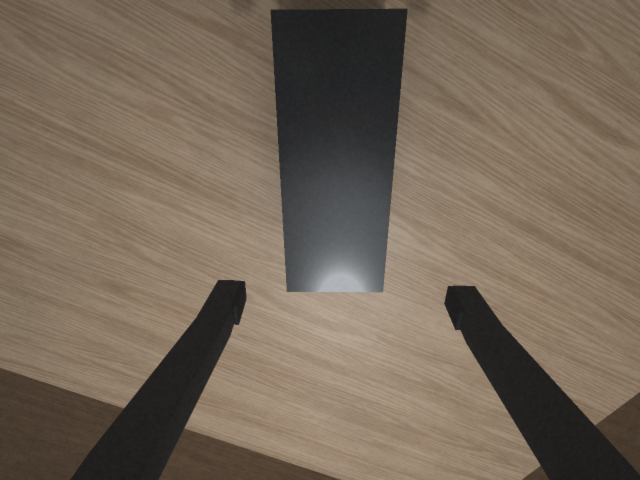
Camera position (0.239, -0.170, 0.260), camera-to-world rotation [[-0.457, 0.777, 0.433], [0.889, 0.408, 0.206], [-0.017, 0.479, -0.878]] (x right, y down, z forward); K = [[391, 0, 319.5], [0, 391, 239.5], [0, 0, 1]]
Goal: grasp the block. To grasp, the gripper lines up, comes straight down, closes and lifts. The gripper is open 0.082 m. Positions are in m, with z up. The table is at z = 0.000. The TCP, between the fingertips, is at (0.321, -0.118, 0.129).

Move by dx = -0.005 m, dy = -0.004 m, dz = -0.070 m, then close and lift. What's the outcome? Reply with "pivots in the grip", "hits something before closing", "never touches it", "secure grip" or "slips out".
secure grip

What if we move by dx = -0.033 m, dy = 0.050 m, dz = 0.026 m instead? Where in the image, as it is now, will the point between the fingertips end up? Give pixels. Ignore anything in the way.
(521, 323)

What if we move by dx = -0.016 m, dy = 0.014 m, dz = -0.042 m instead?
(382, 229)

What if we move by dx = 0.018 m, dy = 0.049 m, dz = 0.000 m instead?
(421, 361)

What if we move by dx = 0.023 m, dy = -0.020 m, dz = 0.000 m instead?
(278, 312)
